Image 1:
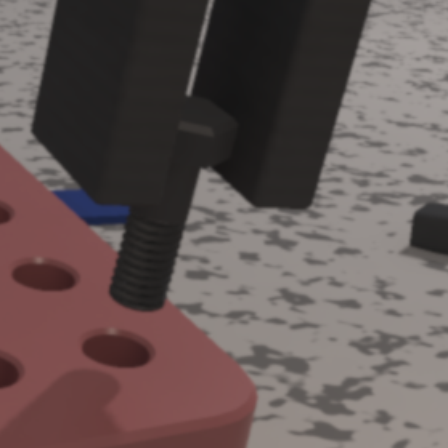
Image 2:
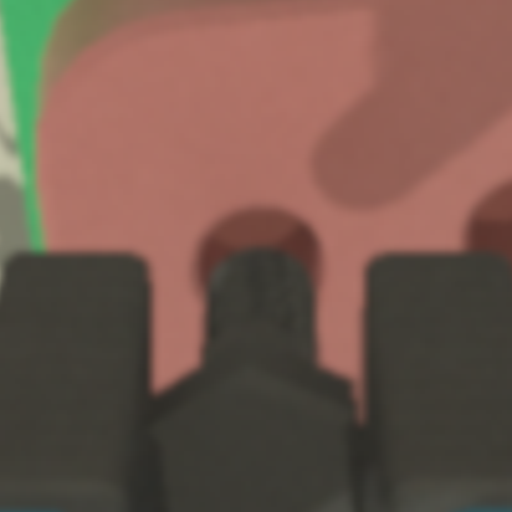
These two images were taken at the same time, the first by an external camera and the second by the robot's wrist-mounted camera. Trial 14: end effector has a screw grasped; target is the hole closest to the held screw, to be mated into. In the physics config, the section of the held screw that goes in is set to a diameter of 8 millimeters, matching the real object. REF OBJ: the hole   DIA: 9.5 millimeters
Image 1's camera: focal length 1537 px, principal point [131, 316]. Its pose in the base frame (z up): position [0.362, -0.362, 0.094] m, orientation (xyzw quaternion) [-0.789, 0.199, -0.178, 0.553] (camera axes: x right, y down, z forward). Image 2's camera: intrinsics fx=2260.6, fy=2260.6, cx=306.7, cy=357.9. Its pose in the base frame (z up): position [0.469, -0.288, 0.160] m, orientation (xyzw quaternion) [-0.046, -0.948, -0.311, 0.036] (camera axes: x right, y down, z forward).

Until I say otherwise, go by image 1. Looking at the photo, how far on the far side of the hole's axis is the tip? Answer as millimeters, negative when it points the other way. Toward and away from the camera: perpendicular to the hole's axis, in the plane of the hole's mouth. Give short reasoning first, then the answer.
Image 1: tip at [136, 298], hole at [116, 347]
Image 2: tip at [260, 295], hole at [262, 269]
Let g be the gap along the axis, d the offset away from image 1's camera, and s the offset to the right in image 1
s ≈ 1.5 mm
In image 1 it looks 6.9 mm out along the axis: 0.87 g + 0.49 d = 6.9
In image 2 it looks -0.5 mm across the axis (right is positive): -0.62 d - 0.79 s = -0.5
Solving: g = 8.6 mm, d = -1.1 mm
=> -1.1
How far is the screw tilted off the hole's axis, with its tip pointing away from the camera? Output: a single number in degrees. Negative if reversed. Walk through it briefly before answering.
Tip at [136, 298]
20 mm back along its center line: [171, 161]
If it were straight, that would be at [161, 161]
The difference has a component of 1.9 px farther from the camera
At about 2.95 px/mm, that's 1.9 / 2.95 = 0.6 mm
Its rear end leans asin(0.6 / 20) = 2° that way, so its tip points closer to the camera
=> -2
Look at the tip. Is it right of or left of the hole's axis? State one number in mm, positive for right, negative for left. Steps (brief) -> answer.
Tip at [136, 298], hole at [116, 347]
Gap along the axis ≈ 8.5 mm
Pushed straight in, it lands at [126, 353]
Its miss has a component of 10.7 px right
Scale that way ≈ 7.37 px/mm
Offset = 10.7 / 7.37 = 1.5 mm
=> 1.5
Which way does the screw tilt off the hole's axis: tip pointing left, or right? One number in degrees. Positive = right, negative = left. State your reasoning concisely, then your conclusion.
Tip at [136, 298]
20 mm back along its center line: [171, 161]
If it were straight, that would be at [161, 161]
The difference has a component of 10.3 px right
At about 7.88 px/mm, that's 10.3 / 7.88 = 1.3 mm
Its rear end leans asin(1.3 / 20) = 4° that way, so its tip points left
=> -4
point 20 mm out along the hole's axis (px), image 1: [139, 215]
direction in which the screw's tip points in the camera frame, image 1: [-0.22, 0.87, 0.44]
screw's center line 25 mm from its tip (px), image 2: [257, 462]
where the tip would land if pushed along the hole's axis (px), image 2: [253, 248]
